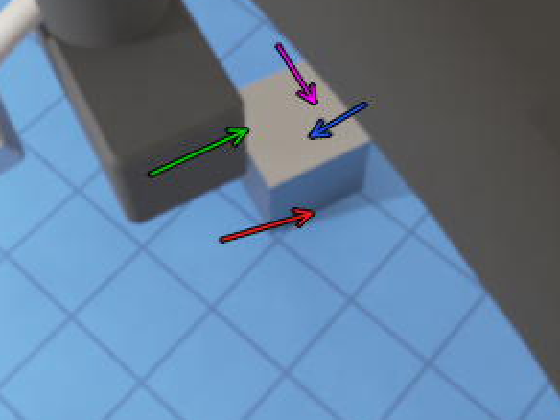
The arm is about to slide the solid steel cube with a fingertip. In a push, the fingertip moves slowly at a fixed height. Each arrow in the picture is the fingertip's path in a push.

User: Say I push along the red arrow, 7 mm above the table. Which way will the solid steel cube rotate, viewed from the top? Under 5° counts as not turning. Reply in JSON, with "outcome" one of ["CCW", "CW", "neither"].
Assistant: {"outcome": "CCW"}
